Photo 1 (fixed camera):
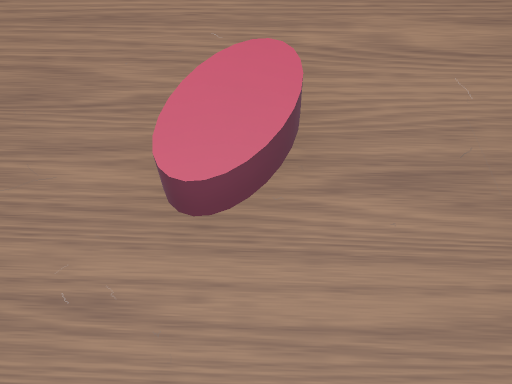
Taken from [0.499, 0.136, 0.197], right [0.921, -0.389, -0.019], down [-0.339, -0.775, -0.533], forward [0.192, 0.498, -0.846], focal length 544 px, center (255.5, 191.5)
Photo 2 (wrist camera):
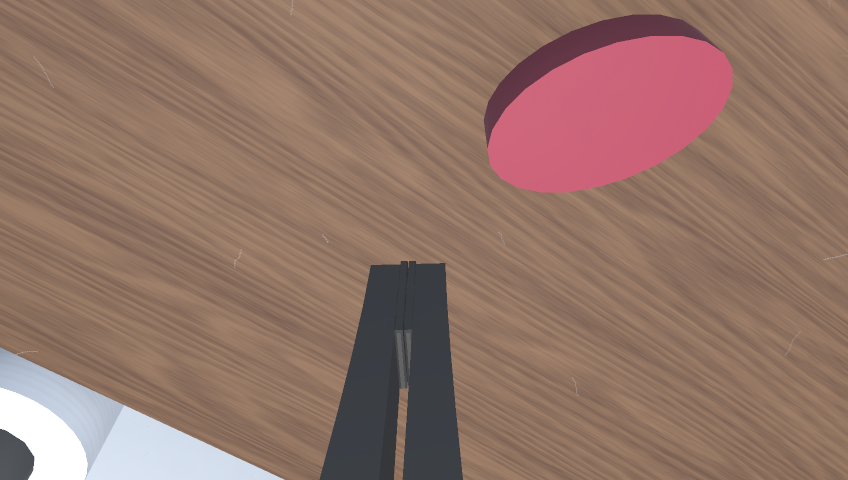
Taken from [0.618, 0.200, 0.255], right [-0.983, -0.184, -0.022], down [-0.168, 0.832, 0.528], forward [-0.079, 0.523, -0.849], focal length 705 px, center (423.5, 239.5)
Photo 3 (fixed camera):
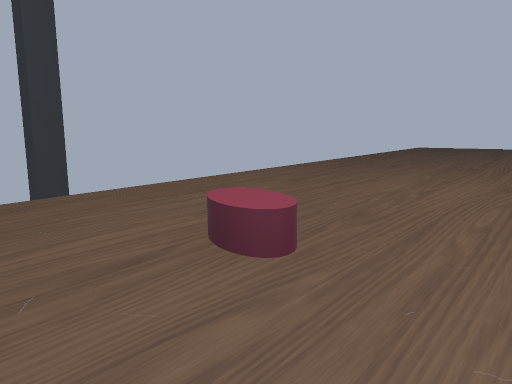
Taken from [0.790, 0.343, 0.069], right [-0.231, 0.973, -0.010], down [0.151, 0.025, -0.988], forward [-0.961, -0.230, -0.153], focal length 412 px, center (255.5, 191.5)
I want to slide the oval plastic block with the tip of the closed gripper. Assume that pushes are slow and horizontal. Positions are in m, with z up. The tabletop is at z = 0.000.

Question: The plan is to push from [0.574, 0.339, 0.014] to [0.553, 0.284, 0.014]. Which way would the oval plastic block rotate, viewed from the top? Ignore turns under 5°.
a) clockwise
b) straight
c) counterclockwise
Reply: a
